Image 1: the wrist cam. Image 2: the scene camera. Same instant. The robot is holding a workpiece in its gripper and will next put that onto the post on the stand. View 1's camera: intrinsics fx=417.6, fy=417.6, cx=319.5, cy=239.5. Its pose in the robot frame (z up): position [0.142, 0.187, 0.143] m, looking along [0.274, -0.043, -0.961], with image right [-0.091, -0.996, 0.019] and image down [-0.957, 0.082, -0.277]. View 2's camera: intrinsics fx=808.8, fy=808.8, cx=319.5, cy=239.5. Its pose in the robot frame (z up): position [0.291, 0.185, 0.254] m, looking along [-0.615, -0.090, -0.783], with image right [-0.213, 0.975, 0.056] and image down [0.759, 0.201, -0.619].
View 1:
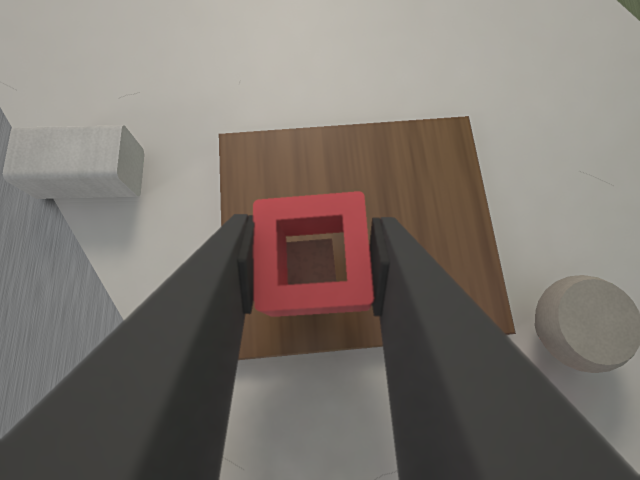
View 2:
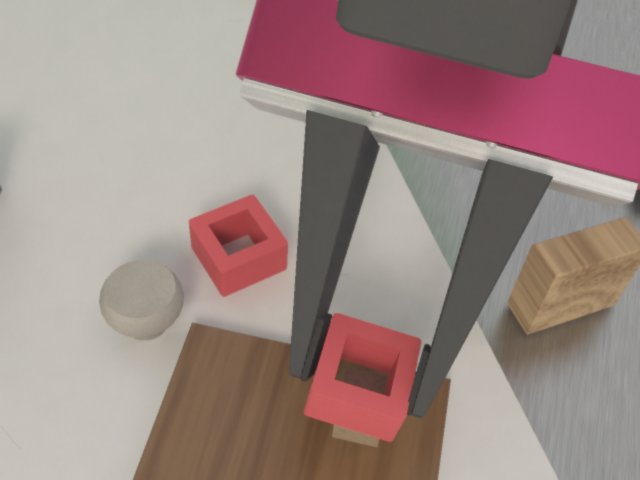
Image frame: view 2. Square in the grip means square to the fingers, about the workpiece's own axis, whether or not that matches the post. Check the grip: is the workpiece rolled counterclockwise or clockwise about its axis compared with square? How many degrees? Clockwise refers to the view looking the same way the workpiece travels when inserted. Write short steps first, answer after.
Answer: Across its bottom, its midline runs from (314, 375) to (401, 402)
Square in the fingers, that would run from (315, 372) to (400, 404)
So it's rolled about 4° counterclockwise
=> counterclockwise, 4°
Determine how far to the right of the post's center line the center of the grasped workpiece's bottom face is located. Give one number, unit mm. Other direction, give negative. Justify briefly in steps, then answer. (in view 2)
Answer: Bottom at (357, 388), post at (364, 392)
Gap along the axis ≈ 2.0 mm
Pushed straight on, it lands at (357, 391)
Its miss has a component of 7.7 px left
Scale that way ≈ 3.18 px/mm
Offset = 7.7 / 3.18 = 2.4 mm
=> -2.4
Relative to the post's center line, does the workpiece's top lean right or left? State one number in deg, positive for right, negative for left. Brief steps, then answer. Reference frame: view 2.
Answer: Bottom at (357, 388)
10 mm back along its center line: (364, 373)
If it were straight, that would be at (360, 372)
The difference has a component of 3.4 px right
At about 3.3 px/mm, that's 3.4 / 3.3 = 1.0 mm
Its top leans asin(1.0 / 10) = 6° that way, so its bottom points left
=> 6
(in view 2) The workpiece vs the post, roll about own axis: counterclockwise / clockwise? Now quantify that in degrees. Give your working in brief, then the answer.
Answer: Across its bottom, its midline runs from (314, 375) to (401, 402)
Matched to the post, that would run from (313, 376) to (401, 400)
So it's rolled about 2° clockwise
=> clockwise, 2°
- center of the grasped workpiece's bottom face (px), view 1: (316, 263)
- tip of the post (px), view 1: (308, 265)
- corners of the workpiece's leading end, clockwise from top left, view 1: (266, 219), (362, 211), (371, 310), (268, 317)
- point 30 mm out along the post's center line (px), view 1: (307, 236)
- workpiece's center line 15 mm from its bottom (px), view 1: (311, 250)
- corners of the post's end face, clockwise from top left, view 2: (345, 367), (392, 377), (384, 419), (336, 409)
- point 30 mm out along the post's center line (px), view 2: (375, 343)
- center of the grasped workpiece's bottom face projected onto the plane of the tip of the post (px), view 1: (316, 264)
